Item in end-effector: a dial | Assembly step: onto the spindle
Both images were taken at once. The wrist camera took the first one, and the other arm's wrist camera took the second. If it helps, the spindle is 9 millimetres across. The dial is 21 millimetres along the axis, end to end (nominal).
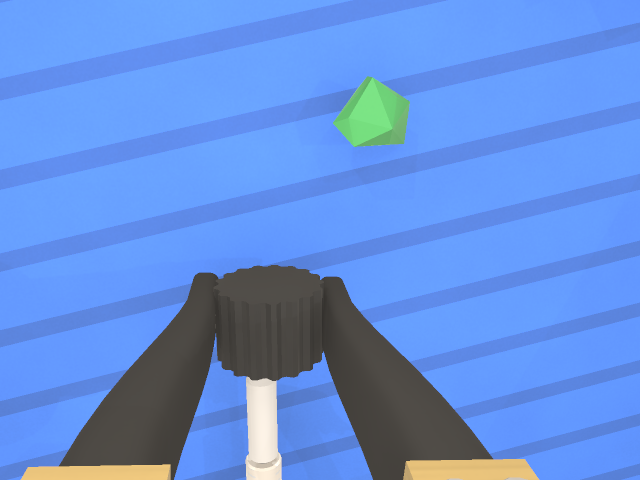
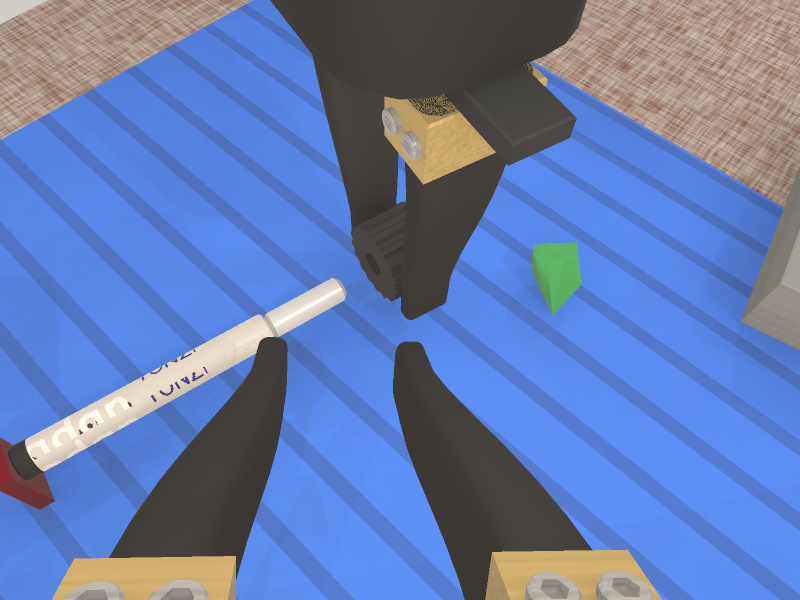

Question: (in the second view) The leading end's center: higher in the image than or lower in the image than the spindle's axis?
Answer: Higher
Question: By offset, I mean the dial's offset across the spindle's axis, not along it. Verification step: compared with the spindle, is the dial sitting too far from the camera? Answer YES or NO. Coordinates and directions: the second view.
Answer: NO
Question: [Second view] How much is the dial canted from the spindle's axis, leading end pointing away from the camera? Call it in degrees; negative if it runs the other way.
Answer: 0
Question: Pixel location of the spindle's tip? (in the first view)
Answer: (261, 374)
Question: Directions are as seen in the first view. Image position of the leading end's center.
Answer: (270, 352)
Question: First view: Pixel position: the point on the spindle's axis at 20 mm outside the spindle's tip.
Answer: (259, 311)
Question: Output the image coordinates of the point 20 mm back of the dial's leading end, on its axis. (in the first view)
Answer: (269, 285)
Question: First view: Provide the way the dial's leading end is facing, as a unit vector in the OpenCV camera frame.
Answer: [-0.01, 0.96, 0.29]
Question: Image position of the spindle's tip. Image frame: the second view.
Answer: (341, 287)
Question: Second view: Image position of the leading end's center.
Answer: (373, 264)
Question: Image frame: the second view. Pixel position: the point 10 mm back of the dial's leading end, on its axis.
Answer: (397, 251)
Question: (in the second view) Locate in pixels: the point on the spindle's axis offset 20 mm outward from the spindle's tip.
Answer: (388, 261)
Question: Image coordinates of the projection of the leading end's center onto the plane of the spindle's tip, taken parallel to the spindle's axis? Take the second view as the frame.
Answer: (345, 279)
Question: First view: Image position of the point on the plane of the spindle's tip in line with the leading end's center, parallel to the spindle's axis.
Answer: (271, 389)
